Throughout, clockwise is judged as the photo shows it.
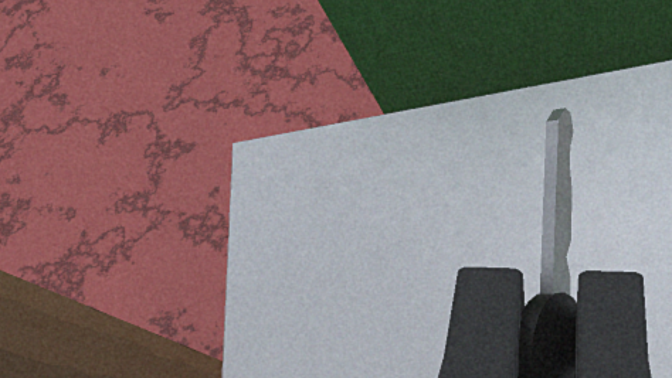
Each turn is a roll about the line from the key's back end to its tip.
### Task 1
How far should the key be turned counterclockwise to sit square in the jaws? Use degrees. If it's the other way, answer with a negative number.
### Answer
-26
